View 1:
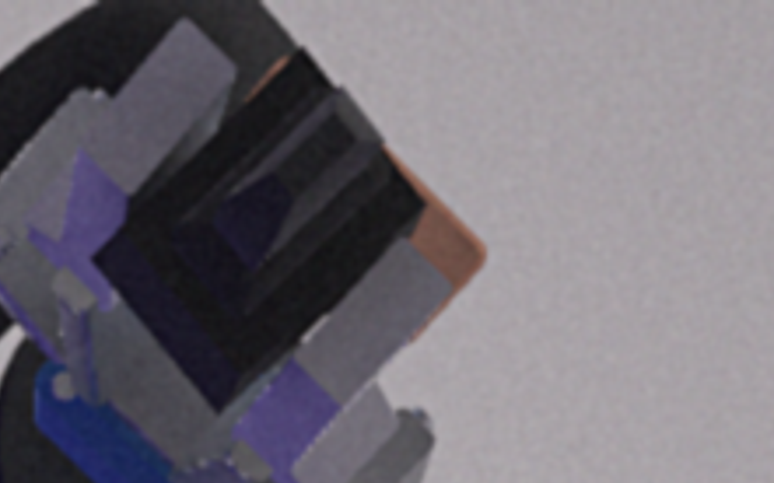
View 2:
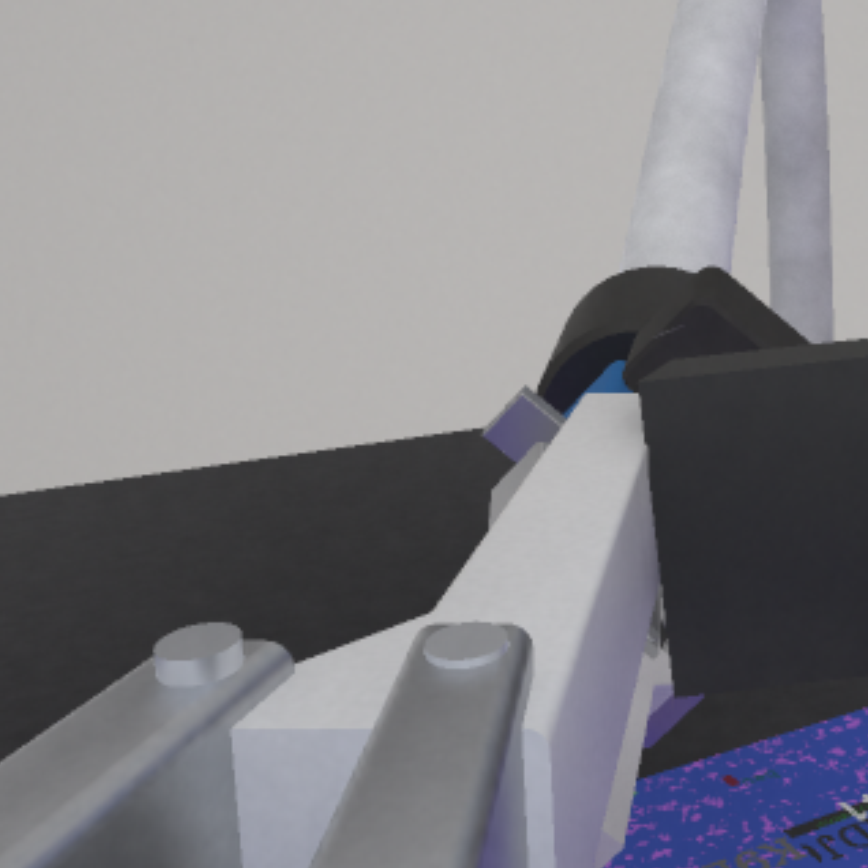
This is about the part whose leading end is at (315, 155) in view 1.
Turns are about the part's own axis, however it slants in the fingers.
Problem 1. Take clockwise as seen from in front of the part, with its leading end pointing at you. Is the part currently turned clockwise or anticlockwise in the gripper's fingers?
Clockwise
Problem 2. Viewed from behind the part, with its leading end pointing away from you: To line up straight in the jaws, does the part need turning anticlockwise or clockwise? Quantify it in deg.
5.3° clockwise
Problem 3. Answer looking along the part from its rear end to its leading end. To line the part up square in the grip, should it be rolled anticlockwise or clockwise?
Clockwise
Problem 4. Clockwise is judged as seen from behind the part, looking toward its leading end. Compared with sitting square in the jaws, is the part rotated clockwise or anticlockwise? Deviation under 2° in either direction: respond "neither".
Anticlockwise
